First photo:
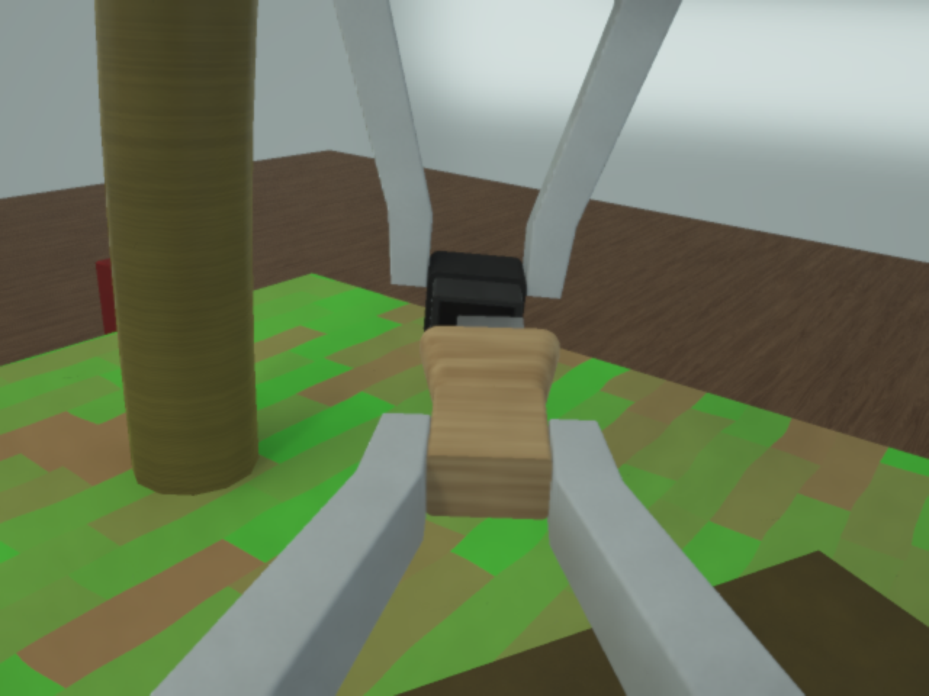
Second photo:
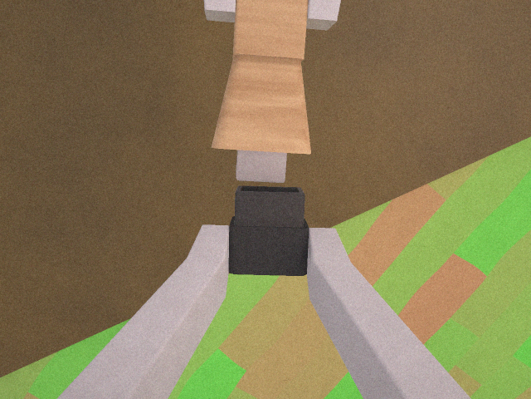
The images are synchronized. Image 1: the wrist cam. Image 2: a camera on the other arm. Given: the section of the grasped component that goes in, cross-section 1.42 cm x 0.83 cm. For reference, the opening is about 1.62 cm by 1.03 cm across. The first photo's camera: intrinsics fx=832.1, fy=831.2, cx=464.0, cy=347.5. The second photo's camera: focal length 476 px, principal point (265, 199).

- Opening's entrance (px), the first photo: (475, 326)
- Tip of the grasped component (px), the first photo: (489, 332)
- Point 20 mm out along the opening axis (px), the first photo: (477, 368)
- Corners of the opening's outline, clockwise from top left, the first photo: (441, 302), (514, 308), (508, 350), (437, 344)
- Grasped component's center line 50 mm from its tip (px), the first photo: (488, 460)
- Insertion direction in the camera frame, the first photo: [-0.01, -0.45, 0.89]
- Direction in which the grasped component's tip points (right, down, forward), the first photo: [0.03, -0.44, 0.90]
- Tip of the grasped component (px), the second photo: (259, 180)
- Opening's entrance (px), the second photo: (269, 189)
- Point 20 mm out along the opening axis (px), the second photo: (271, 121)
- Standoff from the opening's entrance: 3 mm
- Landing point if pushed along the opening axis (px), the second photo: (259, 189)
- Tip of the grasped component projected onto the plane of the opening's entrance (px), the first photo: (489, 327)
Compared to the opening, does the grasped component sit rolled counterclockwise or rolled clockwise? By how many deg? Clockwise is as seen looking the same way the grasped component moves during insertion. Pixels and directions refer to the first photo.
Counterclockwise, 4°
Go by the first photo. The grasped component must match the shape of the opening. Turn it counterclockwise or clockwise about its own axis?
Clockwise
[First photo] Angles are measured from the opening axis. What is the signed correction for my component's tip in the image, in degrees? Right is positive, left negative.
-2°
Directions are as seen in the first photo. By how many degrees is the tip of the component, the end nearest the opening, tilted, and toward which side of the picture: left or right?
2° to the right
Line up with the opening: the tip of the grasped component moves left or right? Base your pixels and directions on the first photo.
Left
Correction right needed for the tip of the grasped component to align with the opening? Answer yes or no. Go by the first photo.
No
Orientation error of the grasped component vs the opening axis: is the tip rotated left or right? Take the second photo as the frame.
Left
